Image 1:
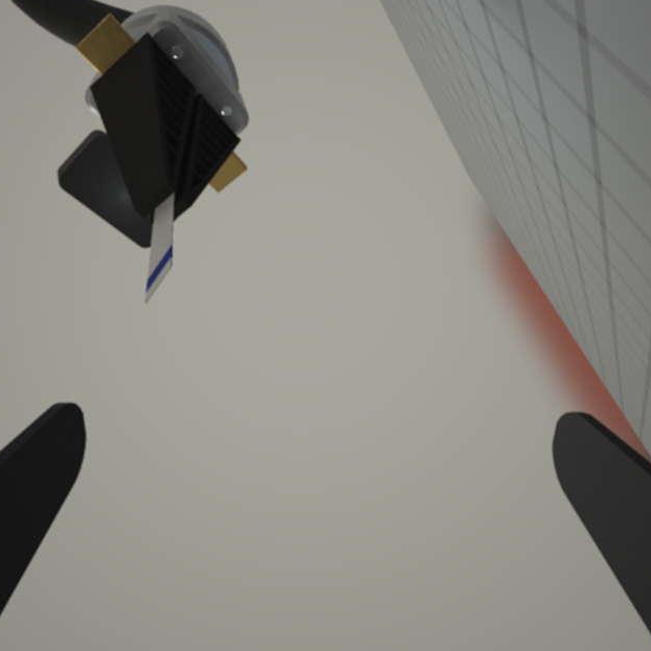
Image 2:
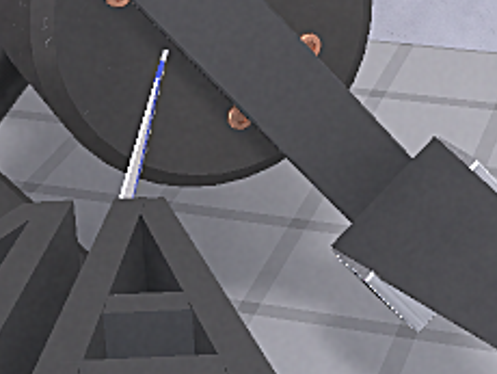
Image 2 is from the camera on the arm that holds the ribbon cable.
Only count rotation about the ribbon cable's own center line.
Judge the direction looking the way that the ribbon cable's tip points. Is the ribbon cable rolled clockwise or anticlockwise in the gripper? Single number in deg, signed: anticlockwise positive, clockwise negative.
-16

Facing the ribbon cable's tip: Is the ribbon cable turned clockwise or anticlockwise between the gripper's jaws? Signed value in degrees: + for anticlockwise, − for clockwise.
16

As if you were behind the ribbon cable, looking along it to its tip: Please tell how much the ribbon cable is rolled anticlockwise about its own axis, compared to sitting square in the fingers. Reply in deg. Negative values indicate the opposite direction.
-16

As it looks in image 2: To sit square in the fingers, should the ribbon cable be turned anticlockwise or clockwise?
Anticlockwise
